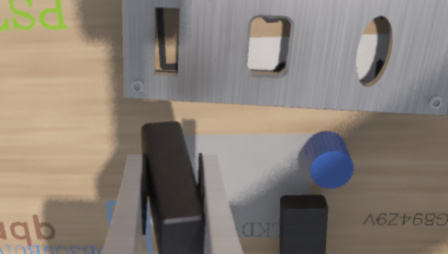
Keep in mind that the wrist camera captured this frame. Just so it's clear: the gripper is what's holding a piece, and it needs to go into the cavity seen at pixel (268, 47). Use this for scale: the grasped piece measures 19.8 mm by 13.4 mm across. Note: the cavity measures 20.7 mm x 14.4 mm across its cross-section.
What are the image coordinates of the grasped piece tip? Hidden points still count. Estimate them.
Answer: (160, 143)
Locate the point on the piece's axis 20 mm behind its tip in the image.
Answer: (169, 184)
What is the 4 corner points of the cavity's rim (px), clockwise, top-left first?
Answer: (251, 17), (292, 19), (285, 76), (246, 74)
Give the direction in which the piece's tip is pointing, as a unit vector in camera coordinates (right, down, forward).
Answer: [-0.15, -0.69, 0.70]
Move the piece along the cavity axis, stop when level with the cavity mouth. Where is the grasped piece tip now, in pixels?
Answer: (170, 107)
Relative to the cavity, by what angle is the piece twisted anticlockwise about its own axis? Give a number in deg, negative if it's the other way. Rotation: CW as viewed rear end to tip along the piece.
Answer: 1
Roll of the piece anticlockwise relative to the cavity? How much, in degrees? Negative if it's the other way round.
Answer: 1
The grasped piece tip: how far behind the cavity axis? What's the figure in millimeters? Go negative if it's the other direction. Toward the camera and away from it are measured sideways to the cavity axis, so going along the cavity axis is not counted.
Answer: 26
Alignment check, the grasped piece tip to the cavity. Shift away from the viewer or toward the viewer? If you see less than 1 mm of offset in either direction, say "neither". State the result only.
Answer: toward
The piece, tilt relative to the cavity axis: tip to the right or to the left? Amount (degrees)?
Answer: 15° left
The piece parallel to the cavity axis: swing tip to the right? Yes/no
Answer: yes
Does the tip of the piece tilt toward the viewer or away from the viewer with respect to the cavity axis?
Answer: toward
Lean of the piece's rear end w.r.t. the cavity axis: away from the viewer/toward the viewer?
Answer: away
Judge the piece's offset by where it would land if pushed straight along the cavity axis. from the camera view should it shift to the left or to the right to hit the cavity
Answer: to the right
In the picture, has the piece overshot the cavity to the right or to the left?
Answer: It has overshot to the left.
